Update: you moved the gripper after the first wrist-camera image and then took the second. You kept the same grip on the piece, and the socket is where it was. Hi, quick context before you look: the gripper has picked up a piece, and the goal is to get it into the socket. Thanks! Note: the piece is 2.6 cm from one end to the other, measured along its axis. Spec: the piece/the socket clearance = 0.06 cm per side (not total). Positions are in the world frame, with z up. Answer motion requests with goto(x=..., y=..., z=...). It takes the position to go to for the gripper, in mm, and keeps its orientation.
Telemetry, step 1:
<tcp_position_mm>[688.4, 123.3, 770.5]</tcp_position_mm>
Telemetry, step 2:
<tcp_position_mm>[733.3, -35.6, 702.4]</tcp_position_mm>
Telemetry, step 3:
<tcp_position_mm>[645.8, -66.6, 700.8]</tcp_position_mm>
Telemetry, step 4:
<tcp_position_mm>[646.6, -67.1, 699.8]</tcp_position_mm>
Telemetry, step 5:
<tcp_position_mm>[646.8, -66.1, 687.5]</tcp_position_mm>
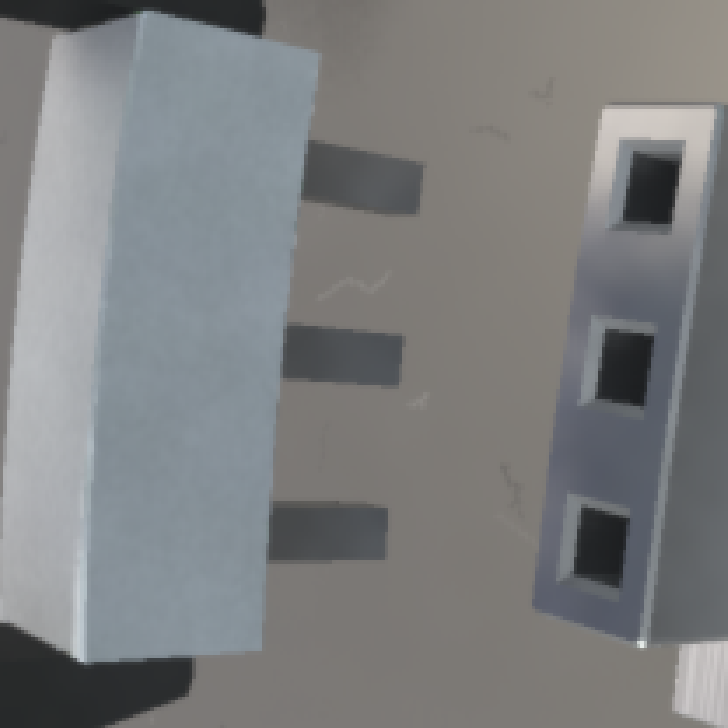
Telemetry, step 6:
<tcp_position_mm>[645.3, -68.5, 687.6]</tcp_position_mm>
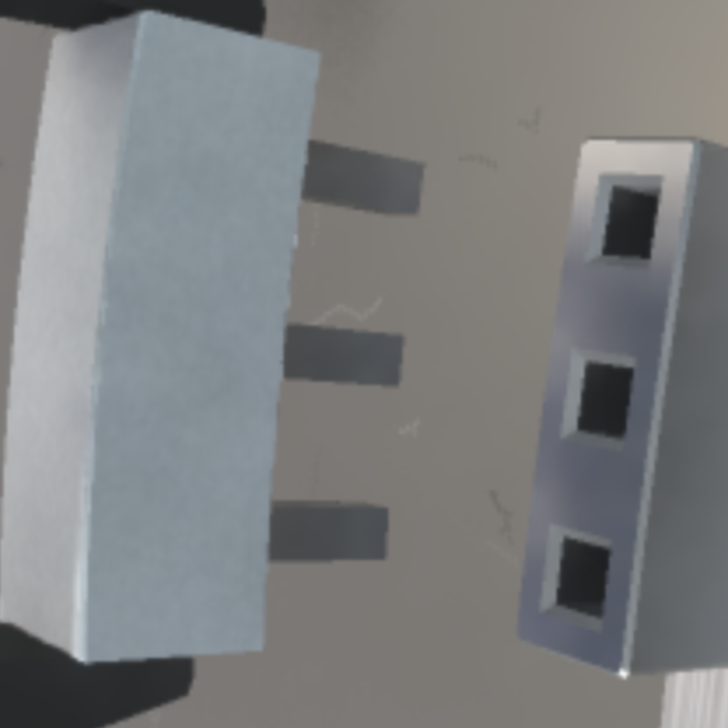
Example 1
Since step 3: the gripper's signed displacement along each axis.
[-0.5, -1.9, -13.2]
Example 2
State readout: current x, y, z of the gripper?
[645.3, -68.5, 687.6]
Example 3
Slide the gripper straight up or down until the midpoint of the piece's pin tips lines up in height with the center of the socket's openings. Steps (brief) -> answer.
Now at [645.3, -68.5, 687.6]
Move by [0.0, 0.0, -6.8]
x: 645.3 + 0.0 = 645.3
y: -68.5 + 0.0 = -68.5
z: 687.6 - 6.8 = 680.8
Final answer: goto(x=645.3, y=-68.5, z=680.8)
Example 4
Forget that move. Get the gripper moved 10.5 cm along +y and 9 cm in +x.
goto(x=735.3, y=36.5, z=687.6)
